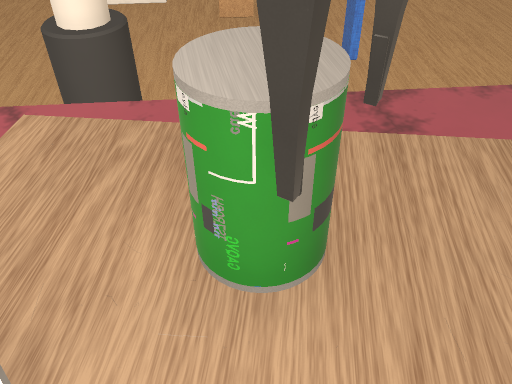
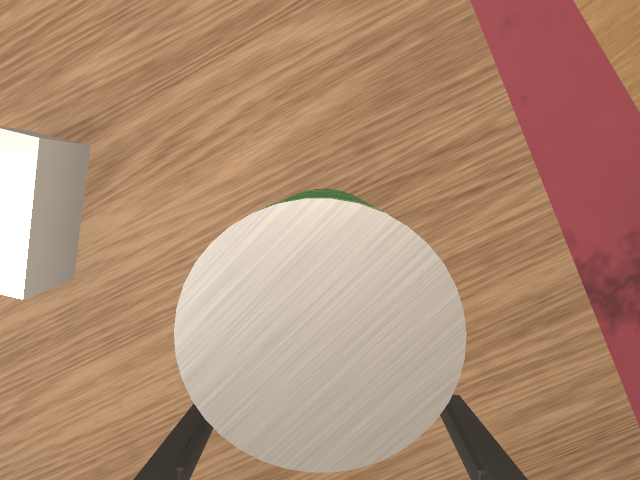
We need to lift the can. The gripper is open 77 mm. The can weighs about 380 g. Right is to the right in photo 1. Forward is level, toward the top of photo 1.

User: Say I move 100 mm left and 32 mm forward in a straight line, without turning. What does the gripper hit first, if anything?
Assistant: The can
